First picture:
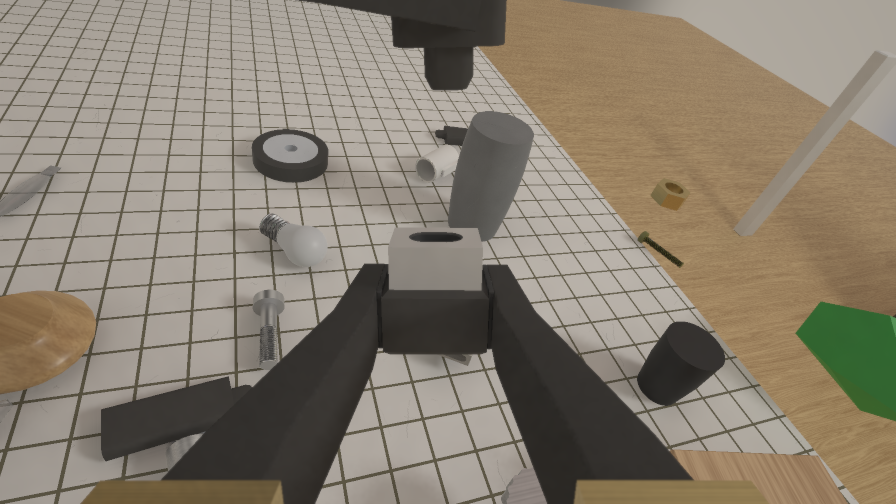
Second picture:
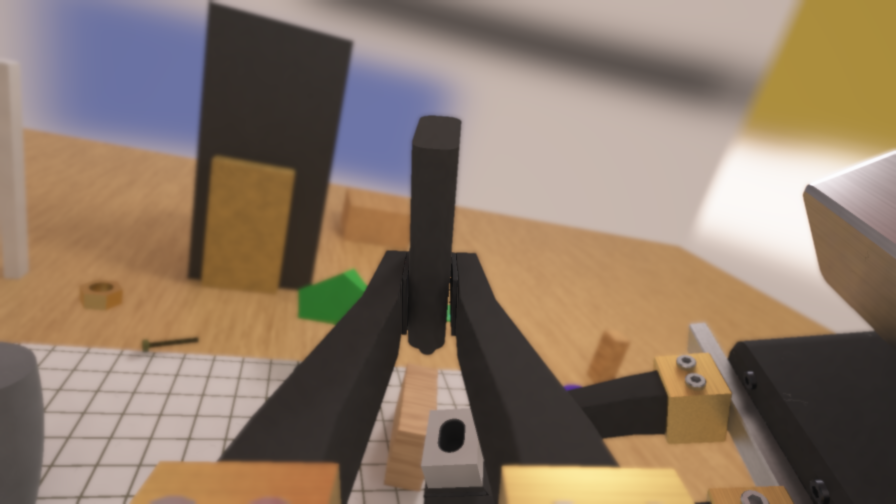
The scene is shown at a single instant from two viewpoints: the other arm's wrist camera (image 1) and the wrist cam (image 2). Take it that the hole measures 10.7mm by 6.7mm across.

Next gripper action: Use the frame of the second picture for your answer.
Swing the held item's tail end 13 deg left and 6 deg farther from the camera, pivoting on its tip. Twist it 2 deg clockwise, as seen from its tail end. Shift the held item 2.5 mm closer to the camera. Then guide it straight in.
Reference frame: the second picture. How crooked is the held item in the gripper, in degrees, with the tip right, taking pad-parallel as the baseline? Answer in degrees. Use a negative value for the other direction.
-1
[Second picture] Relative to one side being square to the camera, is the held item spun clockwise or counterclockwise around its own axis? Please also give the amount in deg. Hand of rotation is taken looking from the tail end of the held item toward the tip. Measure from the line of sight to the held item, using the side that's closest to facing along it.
Clockwise, 3 deg
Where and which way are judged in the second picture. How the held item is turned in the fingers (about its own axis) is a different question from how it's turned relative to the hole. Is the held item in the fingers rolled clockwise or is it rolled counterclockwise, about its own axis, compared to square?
Clockwise
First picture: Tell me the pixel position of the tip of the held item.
[449, 87]
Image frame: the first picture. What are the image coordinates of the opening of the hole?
[435, 236]
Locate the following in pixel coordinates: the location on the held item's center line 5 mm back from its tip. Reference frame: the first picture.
[448, 60]
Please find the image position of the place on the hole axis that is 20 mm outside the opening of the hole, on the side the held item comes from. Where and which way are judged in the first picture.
[436, 141]
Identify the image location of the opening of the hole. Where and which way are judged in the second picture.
[451, 435]
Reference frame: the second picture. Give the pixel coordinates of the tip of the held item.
[427, 345]
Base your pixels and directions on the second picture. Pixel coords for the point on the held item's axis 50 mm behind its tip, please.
[437, 155]
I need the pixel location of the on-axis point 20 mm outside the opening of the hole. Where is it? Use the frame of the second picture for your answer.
[437, 381]
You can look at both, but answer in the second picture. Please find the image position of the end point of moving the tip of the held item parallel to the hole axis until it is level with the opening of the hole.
[449, 428]
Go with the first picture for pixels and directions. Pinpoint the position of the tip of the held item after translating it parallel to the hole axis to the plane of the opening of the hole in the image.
[447, 236]
